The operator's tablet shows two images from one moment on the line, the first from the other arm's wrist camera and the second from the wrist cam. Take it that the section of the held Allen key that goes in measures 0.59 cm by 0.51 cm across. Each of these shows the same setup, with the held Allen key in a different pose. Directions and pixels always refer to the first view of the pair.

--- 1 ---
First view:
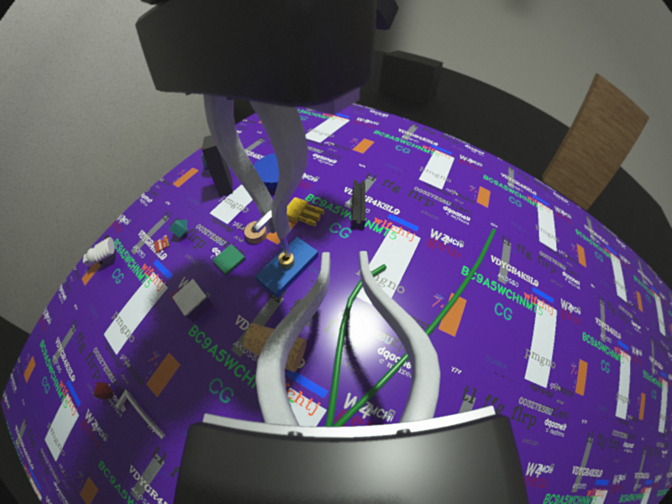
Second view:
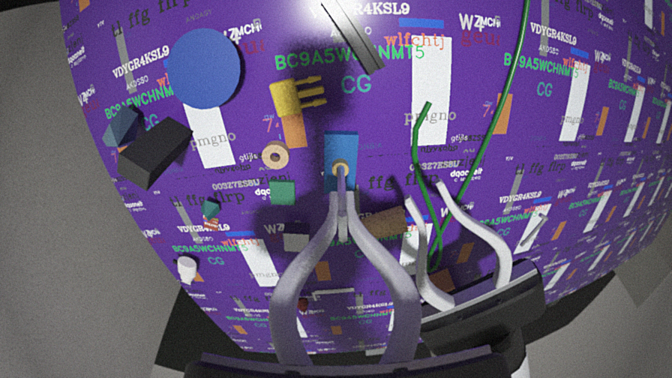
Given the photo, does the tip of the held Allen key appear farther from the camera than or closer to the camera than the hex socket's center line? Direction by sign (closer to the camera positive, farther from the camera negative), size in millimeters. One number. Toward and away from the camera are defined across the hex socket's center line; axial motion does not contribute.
-1.5

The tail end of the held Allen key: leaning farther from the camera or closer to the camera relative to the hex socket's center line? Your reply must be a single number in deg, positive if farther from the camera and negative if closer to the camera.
-0.1
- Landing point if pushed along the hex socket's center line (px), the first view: (288, 255)
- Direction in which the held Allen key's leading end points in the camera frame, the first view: [0.01, 0.56, 0.83]

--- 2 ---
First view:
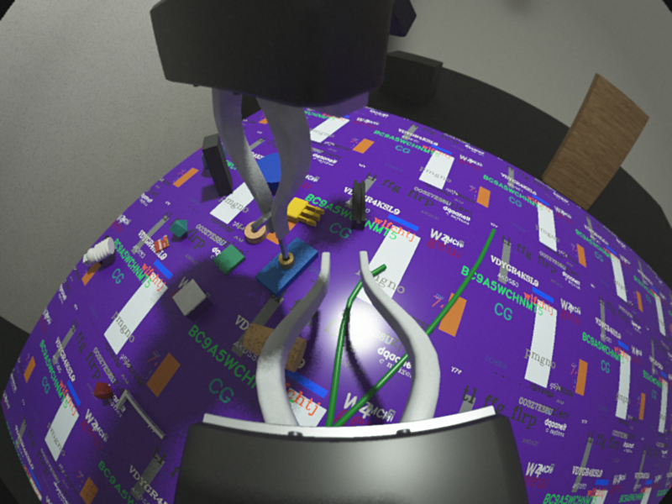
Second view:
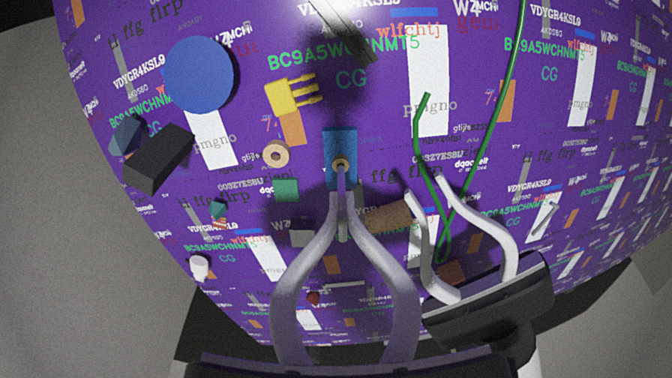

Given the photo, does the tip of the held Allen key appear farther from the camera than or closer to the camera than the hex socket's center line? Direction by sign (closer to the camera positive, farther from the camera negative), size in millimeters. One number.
0.0

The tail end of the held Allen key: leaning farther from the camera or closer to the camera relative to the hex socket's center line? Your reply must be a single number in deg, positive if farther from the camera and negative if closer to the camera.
0.0
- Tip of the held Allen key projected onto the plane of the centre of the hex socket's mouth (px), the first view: (285, 257)
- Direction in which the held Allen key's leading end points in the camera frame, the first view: [-0.03, 0.57, 0.82]

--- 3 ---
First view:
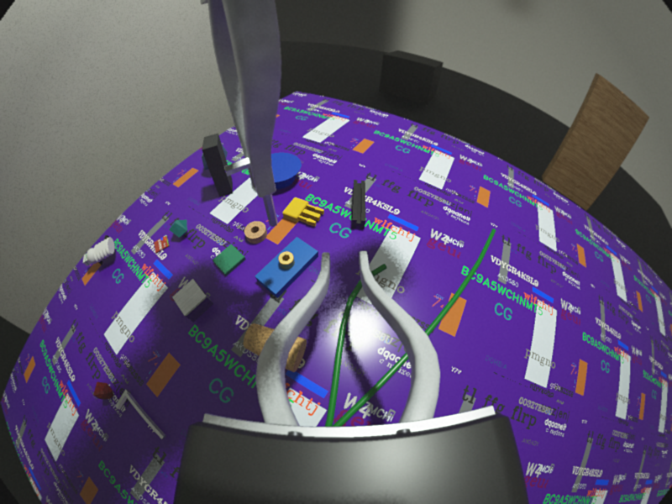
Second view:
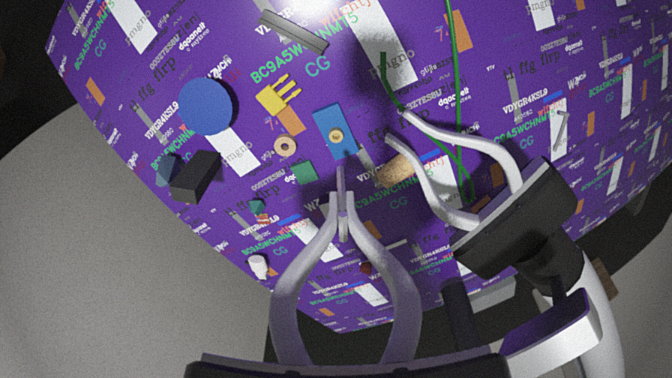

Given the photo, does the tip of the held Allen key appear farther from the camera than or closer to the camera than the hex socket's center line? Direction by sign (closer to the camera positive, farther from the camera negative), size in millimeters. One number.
3.2

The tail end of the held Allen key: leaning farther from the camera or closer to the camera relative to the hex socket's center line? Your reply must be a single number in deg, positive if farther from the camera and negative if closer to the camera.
-0.6
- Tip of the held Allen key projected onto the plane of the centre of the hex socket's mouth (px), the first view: (283, 261)
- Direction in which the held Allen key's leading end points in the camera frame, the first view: [-0.04, 0.56, 0.83]
